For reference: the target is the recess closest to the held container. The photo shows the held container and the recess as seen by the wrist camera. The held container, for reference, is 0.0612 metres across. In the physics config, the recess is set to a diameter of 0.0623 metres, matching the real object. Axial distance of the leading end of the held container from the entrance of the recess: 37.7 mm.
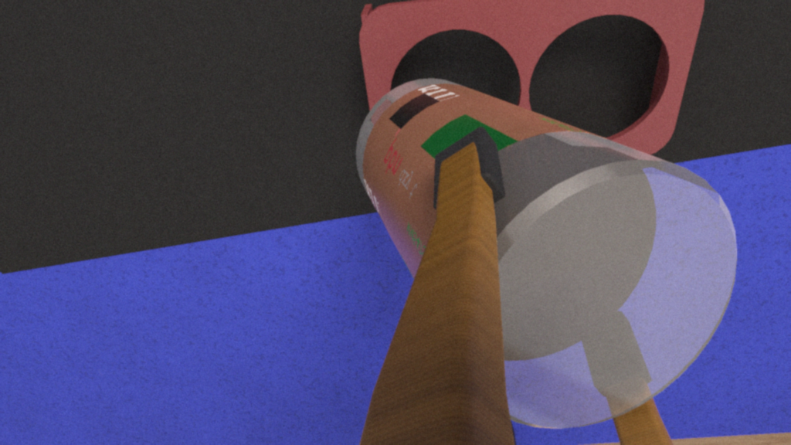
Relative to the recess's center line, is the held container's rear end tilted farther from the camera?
No
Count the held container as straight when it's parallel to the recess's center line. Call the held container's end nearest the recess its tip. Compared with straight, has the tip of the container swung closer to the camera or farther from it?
farther
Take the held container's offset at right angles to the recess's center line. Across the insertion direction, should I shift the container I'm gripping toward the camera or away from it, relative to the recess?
I should shift it toward the camera.
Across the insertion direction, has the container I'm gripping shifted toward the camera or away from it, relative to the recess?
It has shifted away from the camera.
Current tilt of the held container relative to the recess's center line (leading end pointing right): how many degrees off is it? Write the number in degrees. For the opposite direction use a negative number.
-18
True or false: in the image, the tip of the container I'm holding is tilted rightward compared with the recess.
False
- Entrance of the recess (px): [454, 96]
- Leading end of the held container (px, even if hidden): [425, 151]
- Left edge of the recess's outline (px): [390, 99]
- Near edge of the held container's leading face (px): [418, 83]
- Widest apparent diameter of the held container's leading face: 134 px
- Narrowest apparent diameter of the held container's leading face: 123 px
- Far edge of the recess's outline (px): [455, 154]
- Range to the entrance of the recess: 24.5 cm
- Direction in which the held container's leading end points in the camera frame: [-0.23, -0.38, 0.89]
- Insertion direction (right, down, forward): [0.05, -0.60, 0.79]
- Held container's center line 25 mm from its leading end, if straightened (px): [424, 182]
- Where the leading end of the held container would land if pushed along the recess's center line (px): [426, 114]
